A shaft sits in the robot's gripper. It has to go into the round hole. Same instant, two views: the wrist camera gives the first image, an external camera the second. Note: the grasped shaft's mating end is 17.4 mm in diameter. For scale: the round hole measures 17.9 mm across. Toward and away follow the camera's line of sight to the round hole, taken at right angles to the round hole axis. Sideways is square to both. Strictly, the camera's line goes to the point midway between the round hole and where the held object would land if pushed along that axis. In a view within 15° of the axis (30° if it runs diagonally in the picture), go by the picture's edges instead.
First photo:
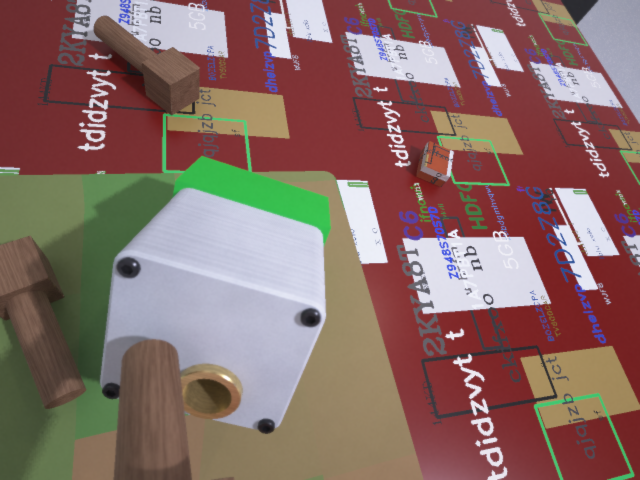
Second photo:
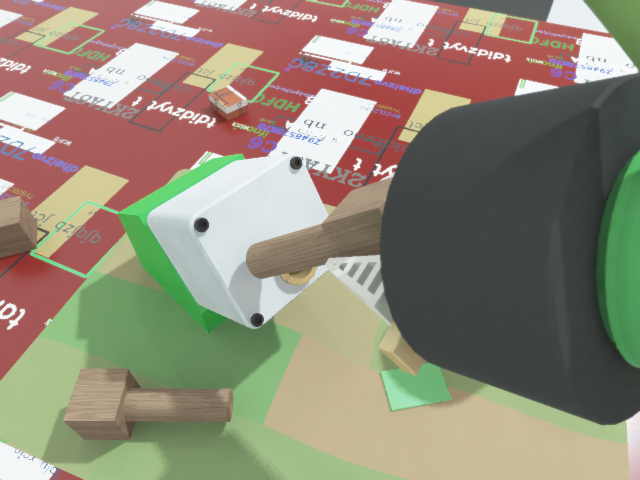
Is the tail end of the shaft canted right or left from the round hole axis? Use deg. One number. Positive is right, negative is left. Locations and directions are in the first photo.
19

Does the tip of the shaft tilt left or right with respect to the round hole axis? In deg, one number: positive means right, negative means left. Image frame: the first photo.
-19

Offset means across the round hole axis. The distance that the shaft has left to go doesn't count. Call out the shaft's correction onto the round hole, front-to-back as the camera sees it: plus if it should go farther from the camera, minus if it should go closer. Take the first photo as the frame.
+13.2 mm
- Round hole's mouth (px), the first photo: (207, 396)
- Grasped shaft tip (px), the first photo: (150, 360)
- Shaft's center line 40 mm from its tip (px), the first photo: (153, 467)
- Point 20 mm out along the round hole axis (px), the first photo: (191, 445)
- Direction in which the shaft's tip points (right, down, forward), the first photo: [-0.36, -0.45, 0.82]
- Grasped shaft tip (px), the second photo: (259, 260)
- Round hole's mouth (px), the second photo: (299, 261)
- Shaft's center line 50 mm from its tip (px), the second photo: (342, 239)
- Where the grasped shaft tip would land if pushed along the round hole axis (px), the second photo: (255, 259)
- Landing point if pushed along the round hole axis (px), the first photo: (155, 351)
